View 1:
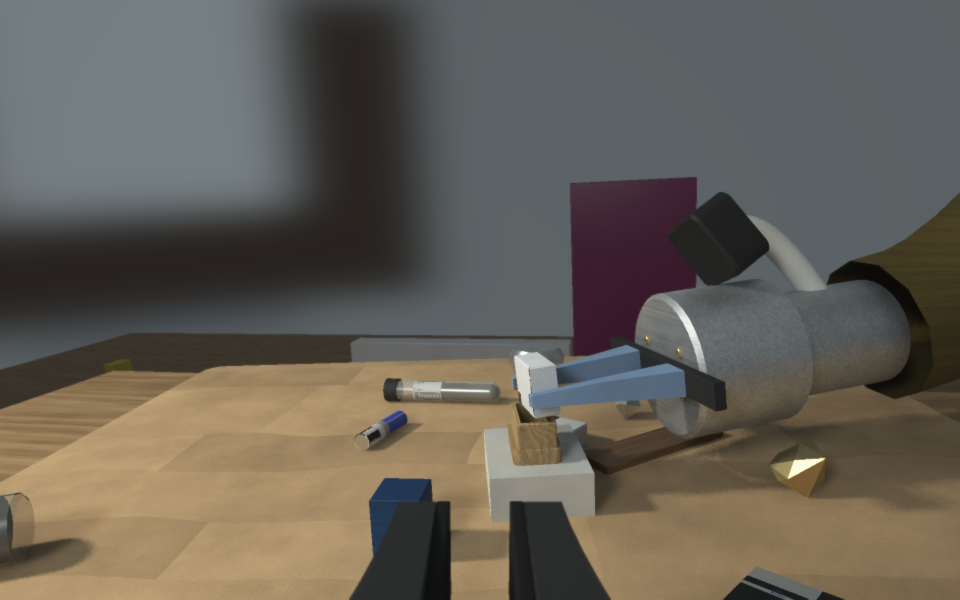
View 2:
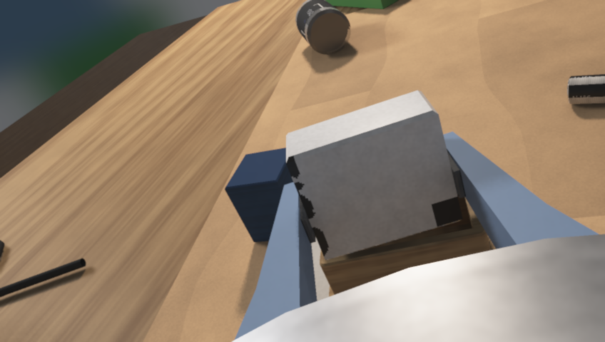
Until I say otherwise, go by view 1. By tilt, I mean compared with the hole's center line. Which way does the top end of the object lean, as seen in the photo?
Left

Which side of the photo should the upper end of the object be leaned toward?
The right.

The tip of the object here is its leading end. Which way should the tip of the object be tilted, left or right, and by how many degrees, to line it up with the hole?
Left, 4 degrees

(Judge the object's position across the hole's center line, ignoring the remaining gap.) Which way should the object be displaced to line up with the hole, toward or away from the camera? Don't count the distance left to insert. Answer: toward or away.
away

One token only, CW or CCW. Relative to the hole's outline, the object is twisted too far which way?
CCW

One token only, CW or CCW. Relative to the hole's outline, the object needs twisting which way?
CW

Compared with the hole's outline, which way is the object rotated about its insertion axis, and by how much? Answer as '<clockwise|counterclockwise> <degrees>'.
counterclockwise 9

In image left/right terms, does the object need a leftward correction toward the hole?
Yes
